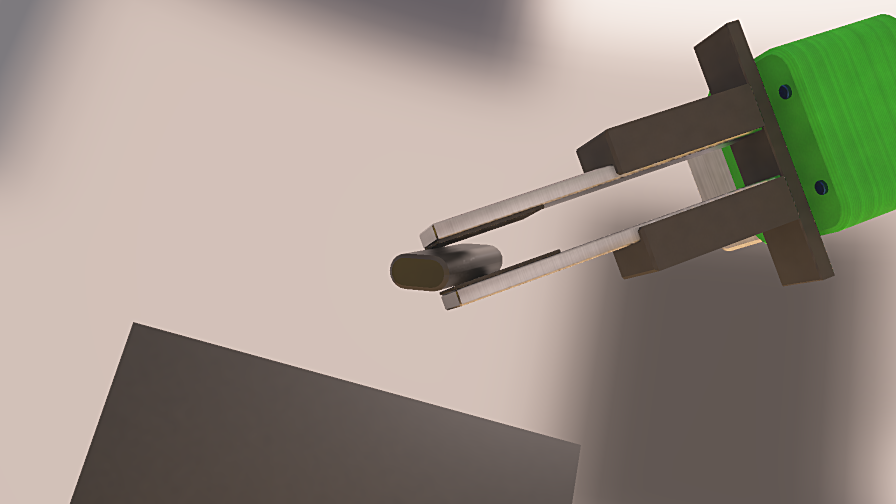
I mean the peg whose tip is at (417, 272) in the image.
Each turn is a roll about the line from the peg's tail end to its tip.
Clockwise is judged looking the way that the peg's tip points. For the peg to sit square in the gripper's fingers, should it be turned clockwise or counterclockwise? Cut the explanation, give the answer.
Clockwise
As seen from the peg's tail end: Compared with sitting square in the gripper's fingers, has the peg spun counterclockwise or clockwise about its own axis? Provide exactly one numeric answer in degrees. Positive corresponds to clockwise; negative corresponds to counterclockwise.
-23
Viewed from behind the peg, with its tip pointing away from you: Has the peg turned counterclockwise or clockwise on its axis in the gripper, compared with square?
Counterclockwise
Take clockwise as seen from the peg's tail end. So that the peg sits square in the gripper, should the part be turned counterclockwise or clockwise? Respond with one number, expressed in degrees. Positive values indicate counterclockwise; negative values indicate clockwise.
-23
